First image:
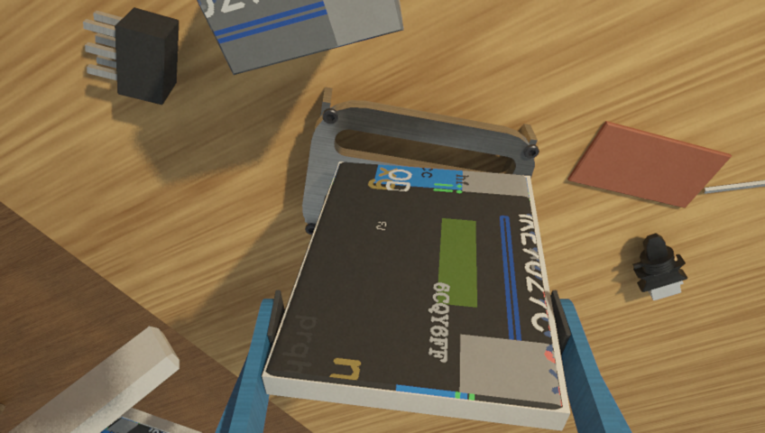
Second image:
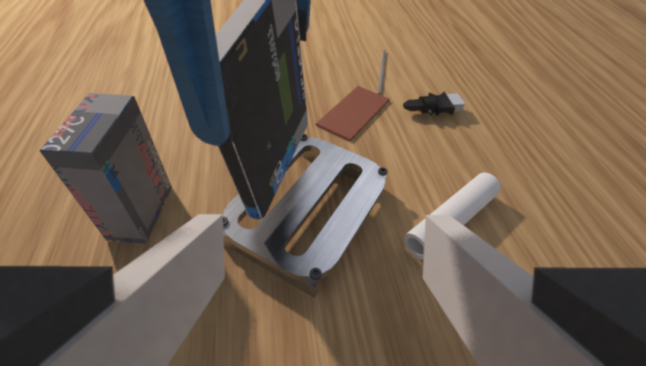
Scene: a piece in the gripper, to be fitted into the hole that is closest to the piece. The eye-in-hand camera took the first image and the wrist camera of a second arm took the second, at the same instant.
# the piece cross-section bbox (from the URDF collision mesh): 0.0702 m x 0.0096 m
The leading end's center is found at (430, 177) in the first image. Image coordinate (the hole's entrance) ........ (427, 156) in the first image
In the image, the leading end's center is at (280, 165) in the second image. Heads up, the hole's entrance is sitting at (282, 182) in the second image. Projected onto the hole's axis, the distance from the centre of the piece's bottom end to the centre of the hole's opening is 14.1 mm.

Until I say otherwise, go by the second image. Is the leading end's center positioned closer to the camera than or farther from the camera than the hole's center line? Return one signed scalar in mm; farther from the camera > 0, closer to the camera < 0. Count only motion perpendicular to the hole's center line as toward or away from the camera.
0
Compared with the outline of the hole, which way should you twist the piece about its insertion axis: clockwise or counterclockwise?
Twist it clockwise.
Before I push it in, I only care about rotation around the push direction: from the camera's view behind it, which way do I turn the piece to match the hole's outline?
Clockwise
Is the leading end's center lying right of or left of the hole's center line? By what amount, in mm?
0 mm
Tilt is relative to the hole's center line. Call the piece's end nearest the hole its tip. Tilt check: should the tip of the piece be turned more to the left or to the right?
left
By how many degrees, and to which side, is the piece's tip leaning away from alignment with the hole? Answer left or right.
5 degrees, right
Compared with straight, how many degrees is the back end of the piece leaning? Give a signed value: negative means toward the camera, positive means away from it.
-7°
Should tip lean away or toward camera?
toward
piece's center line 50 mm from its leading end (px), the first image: (421, 275)
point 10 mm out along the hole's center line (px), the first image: (429, 171)
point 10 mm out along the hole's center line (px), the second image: (281, 170)
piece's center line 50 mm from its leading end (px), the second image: (265, 97)
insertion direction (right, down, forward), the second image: [-0.04, 0.68, 0.74]
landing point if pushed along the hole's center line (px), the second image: (281, 182)
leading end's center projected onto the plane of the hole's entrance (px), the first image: (427, 155)
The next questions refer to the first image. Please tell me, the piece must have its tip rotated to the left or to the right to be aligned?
To the left.
